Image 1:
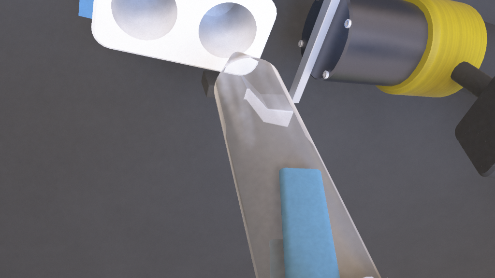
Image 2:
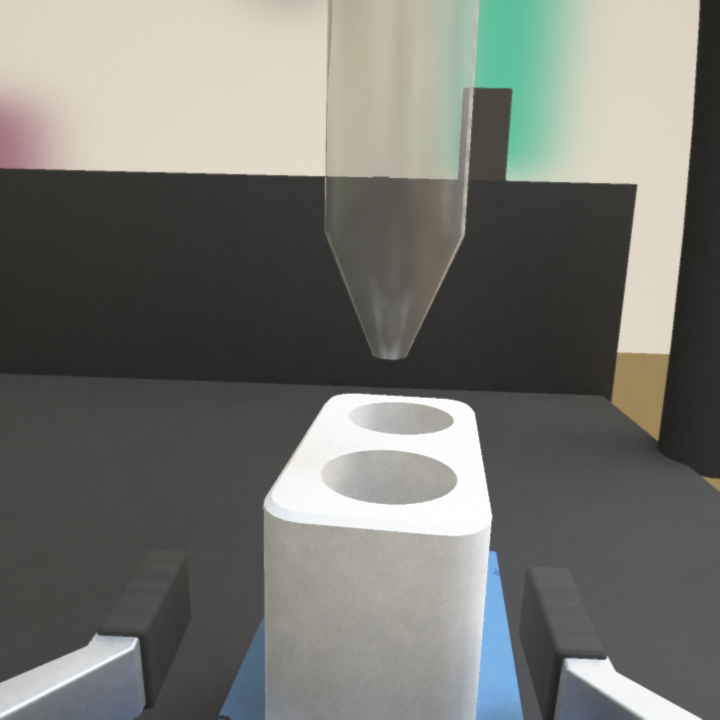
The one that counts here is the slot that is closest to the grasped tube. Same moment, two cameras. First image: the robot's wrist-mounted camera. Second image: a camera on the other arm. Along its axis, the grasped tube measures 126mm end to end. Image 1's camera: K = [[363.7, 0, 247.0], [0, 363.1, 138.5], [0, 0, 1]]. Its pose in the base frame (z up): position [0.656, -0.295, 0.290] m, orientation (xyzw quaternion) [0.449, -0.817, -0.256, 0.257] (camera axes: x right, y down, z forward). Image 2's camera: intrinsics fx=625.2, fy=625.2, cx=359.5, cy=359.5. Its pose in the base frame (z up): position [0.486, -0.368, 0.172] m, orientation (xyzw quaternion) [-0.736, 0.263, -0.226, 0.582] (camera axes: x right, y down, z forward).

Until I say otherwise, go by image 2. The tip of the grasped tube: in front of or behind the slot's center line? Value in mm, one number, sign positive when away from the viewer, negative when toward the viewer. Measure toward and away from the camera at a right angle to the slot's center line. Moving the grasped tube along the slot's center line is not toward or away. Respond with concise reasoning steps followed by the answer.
Image 2: tip at (389,355), slot at (388,474)
Image 1: tip at (237,58), slot at (228,31)
Let g be the gap along the axis, d the offset away from image 2's camera, and s the offset to the right in image 2
s ≈ -0.8 mm
In image 2 it looks 24.2 mm out along the axis: 0.92 g + 0.39 d = 24.2
In image 1 it looks 0.0 mm across the axis (right is positive): -0.85 d + 0.53 s = 0.0
Solving: g = 26.5 mm, d = -0.5 mm
So: -0.5
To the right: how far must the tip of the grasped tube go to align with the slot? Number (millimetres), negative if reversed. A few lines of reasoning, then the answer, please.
Tip at (389,355), slot at (388,474)
Gap along the axis ≈ 26.5 mm
Pushed straight in, it lands at (385,475)
Its miss has a component of 3.7 px to the left
Scale that way ≈ 4.62 px/mm
Offset = 3.7 / 4.62 = 0.8 mm
So: 0.8
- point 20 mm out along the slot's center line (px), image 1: (234,50)
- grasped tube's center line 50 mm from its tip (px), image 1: (261,127)
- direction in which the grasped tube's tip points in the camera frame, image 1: [-0.19, -0.65, 0.74]
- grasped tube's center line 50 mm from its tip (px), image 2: (399,97)
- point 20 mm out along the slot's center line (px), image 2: (392,385)
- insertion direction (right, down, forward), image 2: [-0.03, 0.97, 0.22]
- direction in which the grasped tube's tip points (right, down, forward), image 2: [-0.03, 0.97, 0.23]
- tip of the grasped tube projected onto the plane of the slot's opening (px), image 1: (228,33)
